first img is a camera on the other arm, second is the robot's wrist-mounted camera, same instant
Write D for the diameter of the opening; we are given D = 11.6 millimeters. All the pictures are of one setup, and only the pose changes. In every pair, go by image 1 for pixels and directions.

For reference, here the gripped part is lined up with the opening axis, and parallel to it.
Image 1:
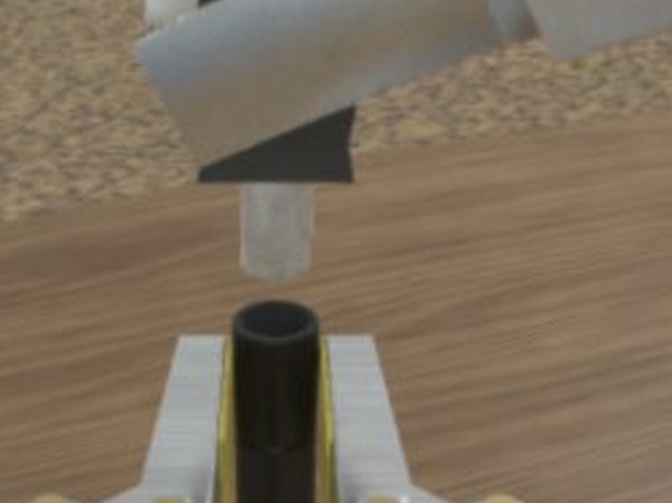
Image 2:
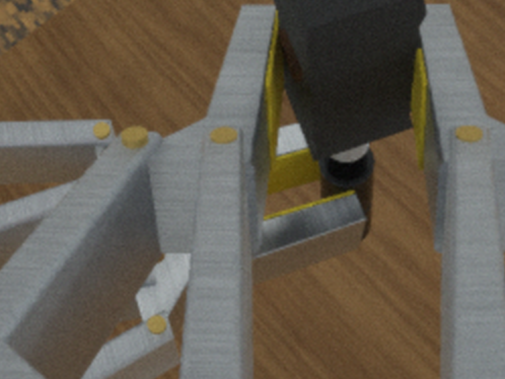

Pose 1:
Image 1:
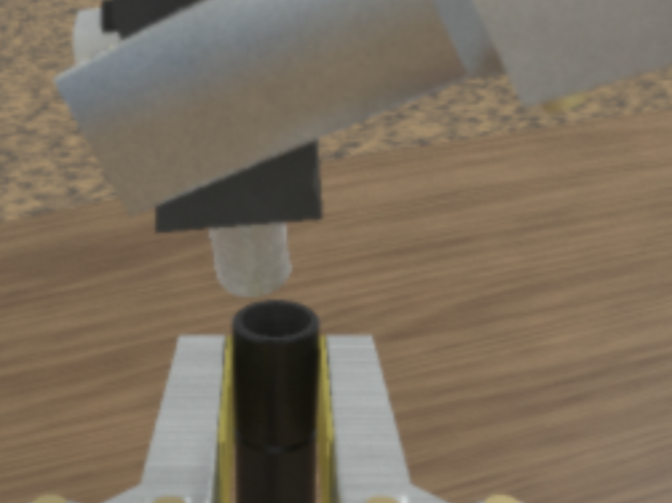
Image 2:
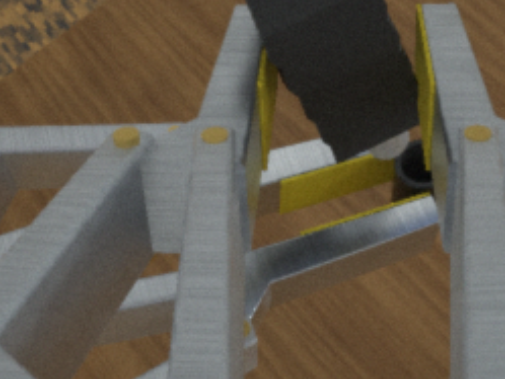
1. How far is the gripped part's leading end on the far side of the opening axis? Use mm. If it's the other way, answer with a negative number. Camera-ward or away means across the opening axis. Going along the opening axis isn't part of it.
-9

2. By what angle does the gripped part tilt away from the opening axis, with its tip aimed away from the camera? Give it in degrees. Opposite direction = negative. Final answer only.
14.6
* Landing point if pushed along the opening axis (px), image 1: (254, 347)
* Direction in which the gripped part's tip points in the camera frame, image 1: [0.09, 0.68, 0.72]

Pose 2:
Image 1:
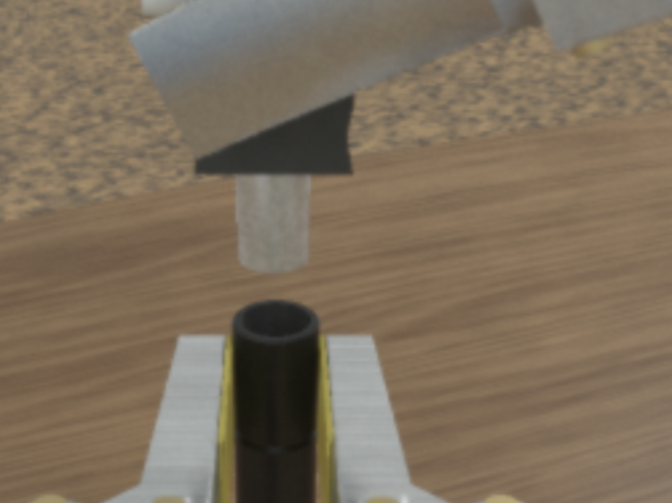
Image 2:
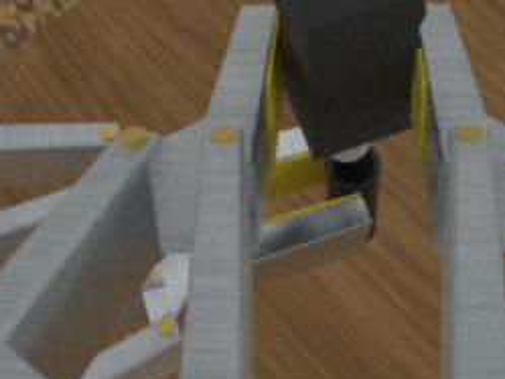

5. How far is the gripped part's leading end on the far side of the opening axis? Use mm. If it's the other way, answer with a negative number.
-2

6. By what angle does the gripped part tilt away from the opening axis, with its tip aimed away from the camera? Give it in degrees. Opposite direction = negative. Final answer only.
0.0
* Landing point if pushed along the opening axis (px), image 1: (273, 324)
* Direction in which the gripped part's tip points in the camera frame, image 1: [0.00, 0.85, 0.53]
